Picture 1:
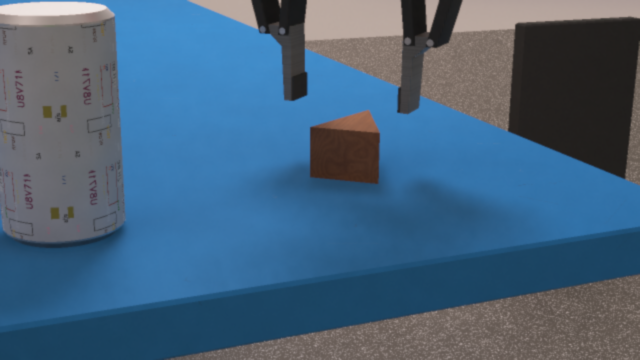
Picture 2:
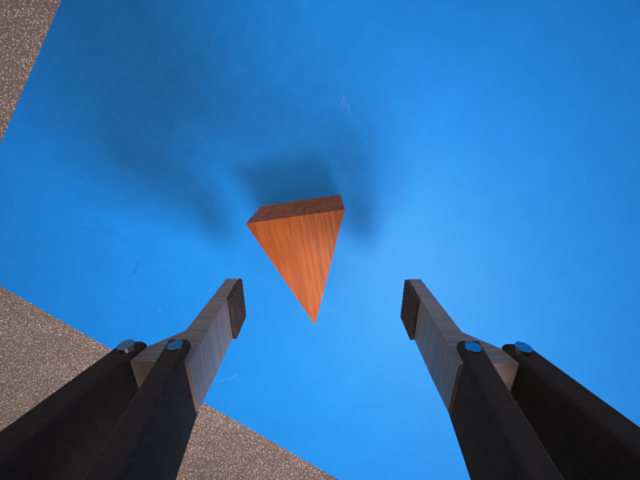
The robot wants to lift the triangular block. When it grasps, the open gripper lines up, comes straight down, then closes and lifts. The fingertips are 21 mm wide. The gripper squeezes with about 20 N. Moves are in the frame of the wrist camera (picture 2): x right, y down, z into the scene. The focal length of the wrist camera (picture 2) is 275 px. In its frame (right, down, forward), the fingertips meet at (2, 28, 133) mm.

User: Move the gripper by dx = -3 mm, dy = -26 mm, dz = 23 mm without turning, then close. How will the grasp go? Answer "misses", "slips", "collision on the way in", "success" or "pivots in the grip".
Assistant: success

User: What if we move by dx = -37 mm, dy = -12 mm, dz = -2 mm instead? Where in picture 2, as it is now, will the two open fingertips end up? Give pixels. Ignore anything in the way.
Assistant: (166, 272) and (325, 273)

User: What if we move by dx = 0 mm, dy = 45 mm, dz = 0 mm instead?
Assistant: (244, 390) and (402, 391)

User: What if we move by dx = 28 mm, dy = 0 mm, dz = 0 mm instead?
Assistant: (301, 297) and (459, 298)

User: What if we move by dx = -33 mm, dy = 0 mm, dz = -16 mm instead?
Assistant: (156, 305) and (334, 306)

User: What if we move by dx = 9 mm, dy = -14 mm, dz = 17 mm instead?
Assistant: (268, 264) and (408, 265)

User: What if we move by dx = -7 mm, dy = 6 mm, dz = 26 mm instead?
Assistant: (245, 297) and (376, 298)

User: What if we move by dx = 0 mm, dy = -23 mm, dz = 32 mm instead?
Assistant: (259, 247) and (386, 248)

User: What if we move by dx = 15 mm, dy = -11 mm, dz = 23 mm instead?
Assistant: (281, 269) and (416, 269)
